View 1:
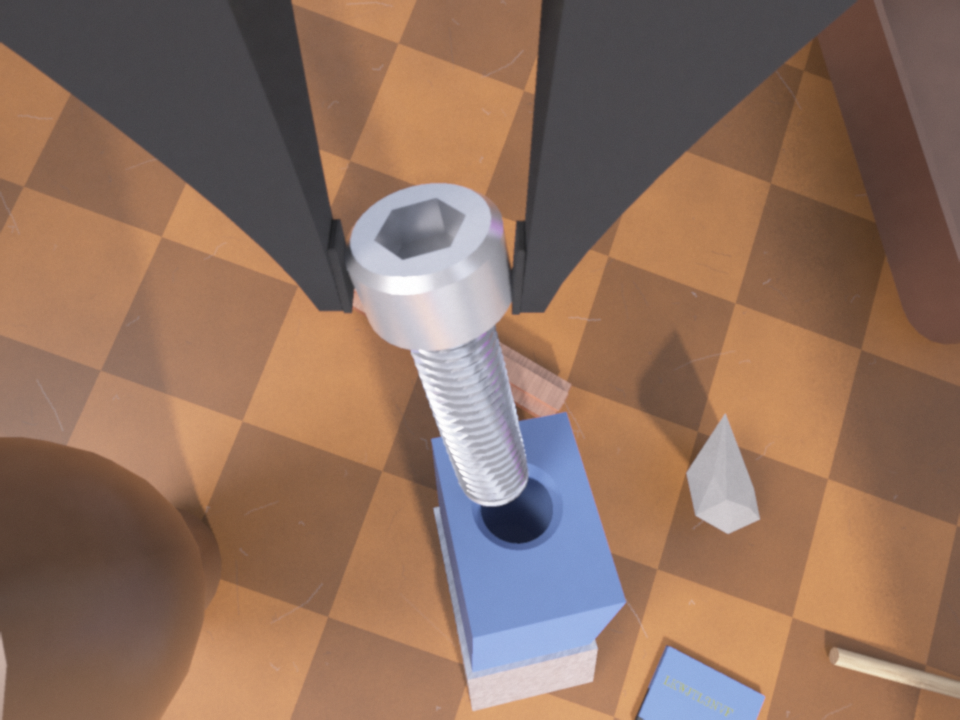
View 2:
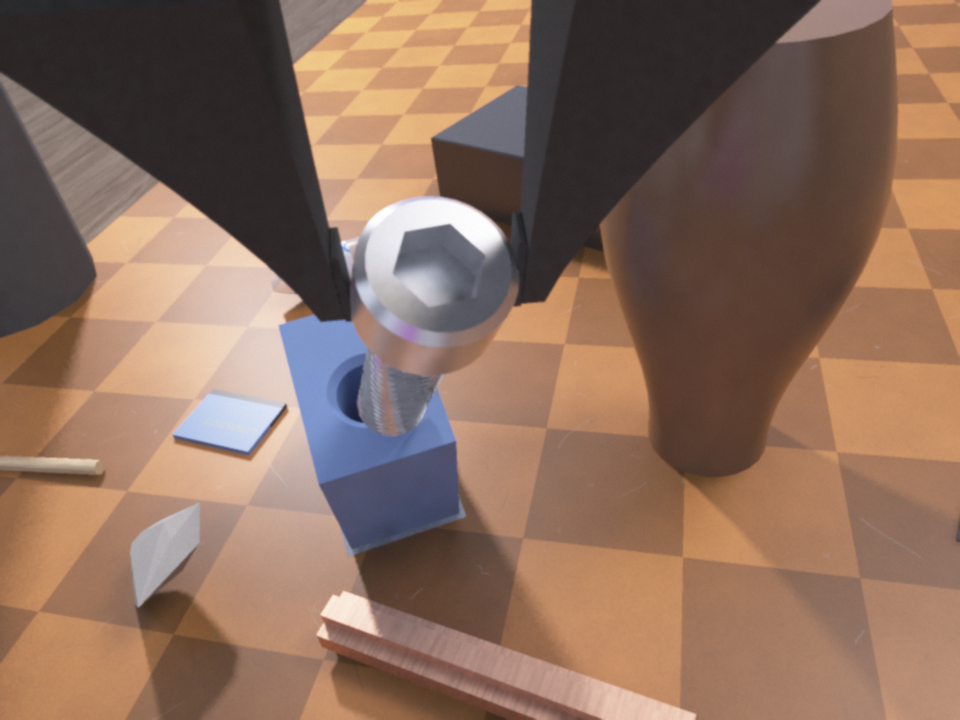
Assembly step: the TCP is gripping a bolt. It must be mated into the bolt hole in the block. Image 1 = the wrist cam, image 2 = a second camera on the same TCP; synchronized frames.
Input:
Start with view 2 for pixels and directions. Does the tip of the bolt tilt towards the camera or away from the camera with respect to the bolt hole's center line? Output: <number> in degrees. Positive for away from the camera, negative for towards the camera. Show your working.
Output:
Tip at [390, 404]
50 mm back along its center line: [419, 321]
If it were straight, that would be at [363, 277]
The difference has a component of 49.2 px towards the camera
At about 4.74 px/mm, that's 49.2 / 4.74 = 10.4 mm
Its rear end leans asin(10.4 / 50) = 12° that way, so its tip points away from the camera
Final answer: 12
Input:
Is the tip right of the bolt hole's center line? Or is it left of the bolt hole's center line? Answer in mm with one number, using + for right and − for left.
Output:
4.1
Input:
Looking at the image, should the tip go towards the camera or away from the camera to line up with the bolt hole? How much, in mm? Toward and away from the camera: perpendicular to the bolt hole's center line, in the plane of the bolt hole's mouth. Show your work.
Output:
View 2: tip at [390, 404], bolt hole at [369, 389]
View 1: tip at [494, 476], bolt hole at [517, 504]
Let g be the gap along the axis, d the offset away from view 2's camera, and s the offset to the right in view 2
s ≈ 4.1 mm
In view 2 it looks -4.9 mm out along the axis: 0.48 g + 0.88 d - 0.02 s = -4.9
In view 1 it looks 5.2 mm out along the axis: 0.33 g - 0.89 d - 0.31 s = 5.2
Solving: g = 2.0 mm, d = -6.5 mm
Final answer: 6.5 mm away
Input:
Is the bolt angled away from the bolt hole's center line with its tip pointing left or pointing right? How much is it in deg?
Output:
9 degrees left
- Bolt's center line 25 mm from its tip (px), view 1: [474, 410]
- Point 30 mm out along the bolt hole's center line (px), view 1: [526, 451]
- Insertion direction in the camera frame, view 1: [-0.01, 0.50, 0.87]
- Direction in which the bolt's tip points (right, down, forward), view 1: [0.17, 0.64, 0.75]
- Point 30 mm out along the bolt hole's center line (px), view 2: [351, 321]
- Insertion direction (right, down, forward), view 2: [-0.01, 0.50, 0.87]
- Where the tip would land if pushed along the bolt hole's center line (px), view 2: [391, 408]
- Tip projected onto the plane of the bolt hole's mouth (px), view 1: [494, 479]
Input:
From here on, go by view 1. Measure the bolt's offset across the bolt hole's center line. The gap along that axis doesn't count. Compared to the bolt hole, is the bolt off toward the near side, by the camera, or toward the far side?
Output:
Toward the far side, 5.1 mm.
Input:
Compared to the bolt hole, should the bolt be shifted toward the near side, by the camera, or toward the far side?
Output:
Toward the near side, 5.1 mm.
